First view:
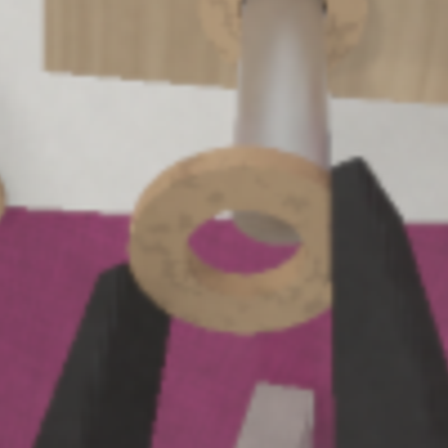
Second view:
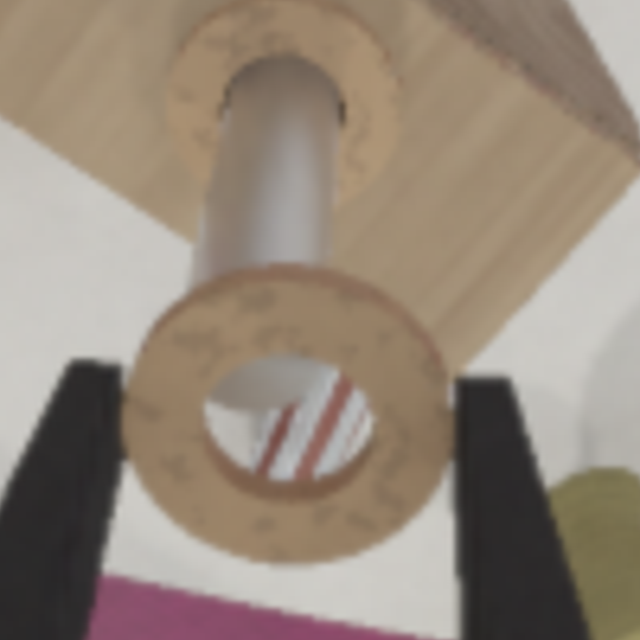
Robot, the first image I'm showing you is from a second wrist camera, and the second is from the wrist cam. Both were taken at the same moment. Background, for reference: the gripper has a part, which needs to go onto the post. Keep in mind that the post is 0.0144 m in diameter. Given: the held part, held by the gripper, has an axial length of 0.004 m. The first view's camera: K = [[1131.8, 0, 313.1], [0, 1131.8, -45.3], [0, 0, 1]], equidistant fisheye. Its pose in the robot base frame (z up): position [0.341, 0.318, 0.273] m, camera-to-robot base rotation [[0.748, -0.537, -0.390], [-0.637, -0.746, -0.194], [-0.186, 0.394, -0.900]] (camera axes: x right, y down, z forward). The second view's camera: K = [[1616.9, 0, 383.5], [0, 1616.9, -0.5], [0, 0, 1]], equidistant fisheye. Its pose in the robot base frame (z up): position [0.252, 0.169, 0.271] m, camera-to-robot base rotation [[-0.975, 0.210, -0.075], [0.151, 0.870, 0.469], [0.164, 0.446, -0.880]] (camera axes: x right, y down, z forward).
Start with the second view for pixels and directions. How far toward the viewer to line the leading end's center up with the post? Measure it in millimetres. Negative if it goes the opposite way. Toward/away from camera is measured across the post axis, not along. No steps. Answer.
1.8
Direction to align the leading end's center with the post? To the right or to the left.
left
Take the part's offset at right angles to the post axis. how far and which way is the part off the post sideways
4.3 mm right
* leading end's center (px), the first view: (244, 232)
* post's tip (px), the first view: (281, 204)
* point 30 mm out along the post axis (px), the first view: (279, 361)
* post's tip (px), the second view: (249, 351)
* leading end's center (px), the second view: (289, 408)
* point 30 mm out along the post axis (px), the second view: (222, 549)
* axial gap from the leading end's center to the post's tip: 6.1 mm
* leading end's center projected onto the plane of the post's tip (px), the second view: (292, 372)
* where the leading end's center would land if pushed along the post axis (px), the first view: (246, 204)
